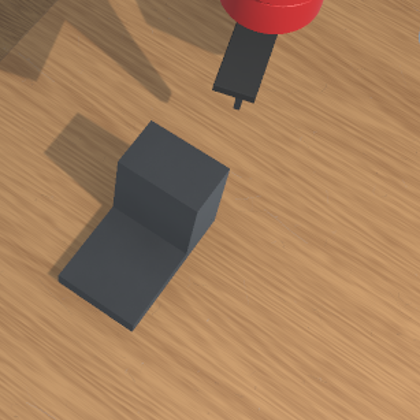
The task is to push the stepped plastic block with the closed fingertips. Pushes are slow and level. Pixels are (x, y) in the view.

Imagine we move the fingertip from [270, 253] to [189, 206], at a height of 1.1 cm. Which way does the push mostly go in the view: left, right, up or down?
left

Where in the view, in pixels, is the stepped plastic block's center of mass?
[158, 208]

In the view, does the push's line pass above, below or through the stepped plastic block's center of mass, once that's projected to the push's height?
Above it

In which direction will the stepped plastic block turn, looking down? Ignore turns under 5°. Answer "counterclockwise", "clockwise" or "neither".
counterclockwise
